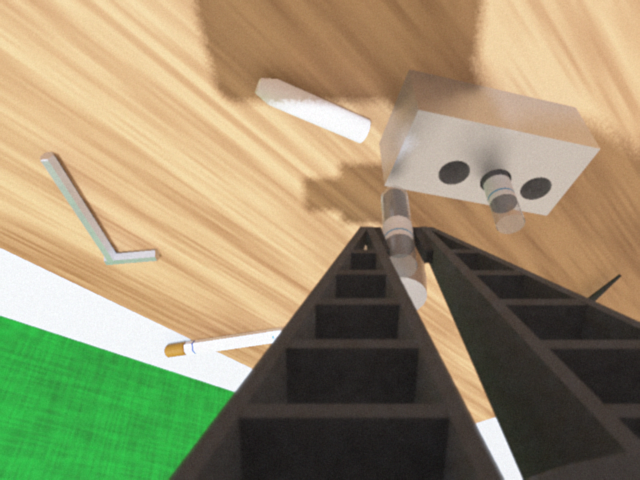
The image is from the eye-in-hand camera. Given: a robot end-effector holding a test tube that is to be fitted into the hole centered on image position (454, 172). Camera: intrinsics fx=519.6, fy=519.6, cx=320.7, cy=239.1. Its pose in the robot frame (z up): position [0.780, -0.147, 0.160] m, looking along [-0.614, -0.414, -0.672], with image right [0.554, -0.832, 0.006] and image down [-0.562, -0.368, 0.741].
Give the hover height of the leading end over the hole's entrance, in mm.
7 mm
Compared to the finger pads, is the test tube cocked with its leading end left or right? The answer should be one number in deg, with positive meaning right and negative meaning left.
4
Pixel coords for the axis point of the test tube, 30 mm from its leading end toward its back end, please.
[399, 249]
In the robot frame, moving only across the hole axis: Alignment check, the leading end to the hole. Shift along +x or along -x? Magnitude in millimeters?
+x, 15 mm
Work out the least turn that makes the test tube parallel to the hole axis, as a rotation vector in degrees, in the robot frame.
[10, -7, 0]
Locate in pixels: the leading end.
[394, 195]
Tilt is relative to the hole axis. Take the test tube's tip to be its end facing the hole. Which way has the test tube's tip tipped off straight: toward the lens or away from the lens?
Away from the lens, by 12°.
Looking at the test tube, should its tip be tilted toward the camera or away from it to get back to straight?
toward
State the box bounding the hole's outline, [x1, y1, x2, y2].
[438, 160, 470, 184]
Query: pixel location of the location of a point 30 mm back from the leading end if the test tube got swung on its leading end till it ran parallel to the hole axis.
[404, 263]
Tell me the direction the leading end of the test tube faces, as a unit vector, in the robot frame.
[-0.13, -0.17, -0.98]
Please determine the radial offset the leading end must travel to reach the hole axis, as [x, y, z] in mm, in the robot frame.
[15.2, -14.8, 0.0]
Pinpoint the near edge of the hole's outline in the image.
[452, 161]
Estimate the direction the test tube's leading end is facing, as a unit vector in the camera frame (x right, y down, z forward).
[0.06, -0.59, 0.80]
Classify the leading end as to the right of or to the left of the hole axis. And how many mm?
left, 21 mm
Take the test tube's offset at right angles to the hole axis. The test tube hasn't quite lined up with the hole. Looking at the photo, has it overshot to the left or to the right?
It has overshot to the left.
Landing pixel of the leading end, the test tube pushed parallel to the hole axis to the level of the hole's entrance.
[392, 182]
